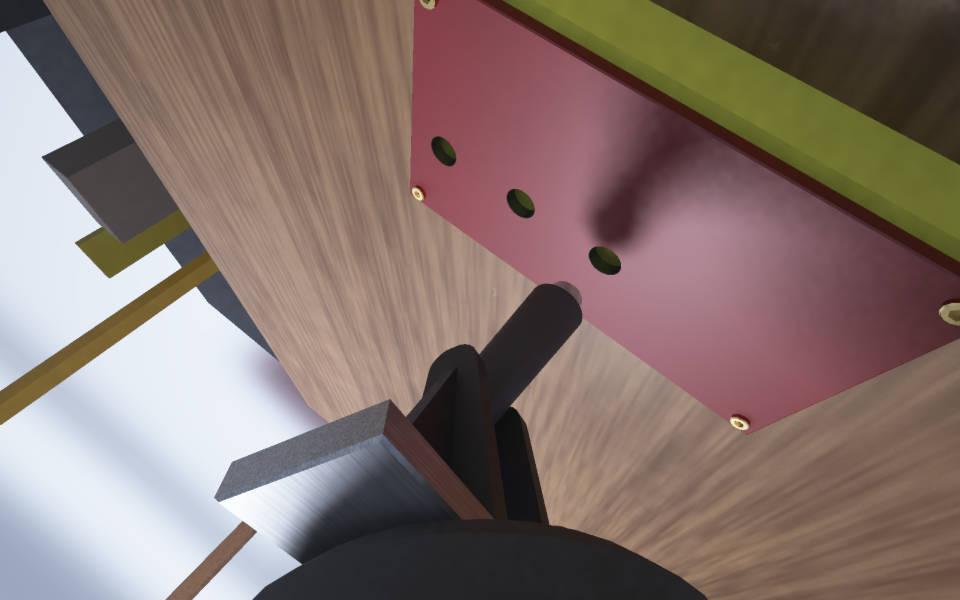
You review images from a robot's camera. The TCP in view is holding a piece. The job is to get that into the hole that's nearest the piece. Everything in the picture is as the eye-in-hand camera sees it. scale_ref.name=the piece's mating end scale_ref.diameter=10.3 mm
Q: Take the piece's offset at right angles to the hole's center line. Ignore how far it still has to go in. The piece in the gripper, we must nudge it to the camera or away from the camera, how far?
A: To the camera, 3 mm.

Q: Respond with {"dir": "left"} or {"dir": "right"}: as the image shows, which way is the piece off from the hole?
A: {"dir": "left"}

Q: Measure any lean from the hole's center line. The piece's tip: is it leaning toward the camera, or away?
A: away

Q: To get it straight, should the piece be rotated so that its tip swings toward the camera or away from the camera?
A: Toward the camera
